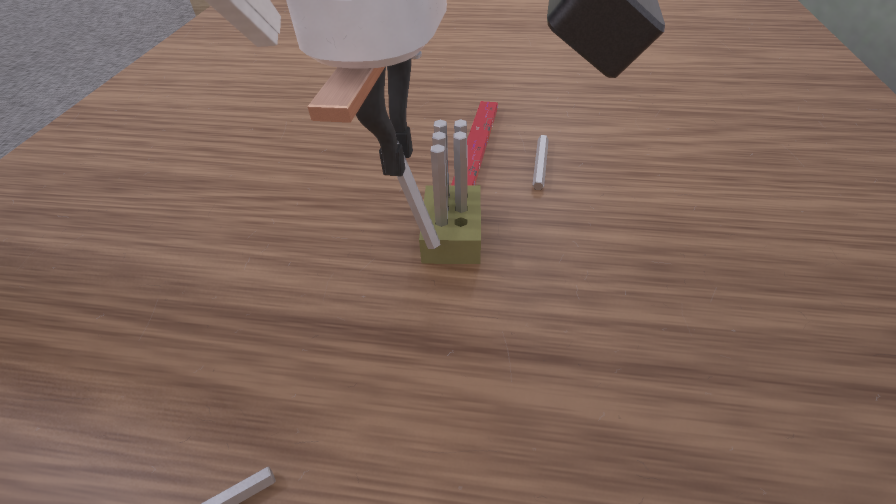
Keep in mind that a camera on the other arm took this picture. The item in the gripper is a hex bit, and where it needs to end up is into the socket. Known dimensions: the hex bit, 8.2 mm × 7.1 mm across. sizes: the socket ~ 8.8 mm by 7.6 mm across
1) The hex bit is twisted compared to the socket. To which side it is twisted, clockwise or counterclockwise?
Counterclockwise
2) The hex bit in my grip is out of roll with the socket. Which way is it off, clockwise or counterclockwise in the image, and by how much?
Counterclockwise, by 9°.
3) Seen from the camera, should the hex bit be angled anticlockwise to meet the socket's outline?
No
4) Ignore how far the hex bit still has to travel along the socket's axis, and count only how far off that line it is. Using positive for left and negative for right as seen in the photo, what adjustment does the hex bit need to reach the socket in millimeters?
-15.7 mm
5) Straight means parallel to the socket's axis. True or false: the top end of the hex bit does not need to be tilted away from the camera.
True
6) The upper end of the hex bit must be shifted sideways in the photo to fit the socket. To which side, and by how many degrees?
Right, 17°
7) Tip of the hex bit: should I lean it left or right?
Left.
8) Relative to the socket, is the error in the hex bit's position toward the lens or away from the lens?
Toward the lens
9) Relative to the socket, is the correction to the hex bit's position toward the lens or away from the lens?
Away from the lens
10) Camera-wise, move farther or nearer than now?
Farther
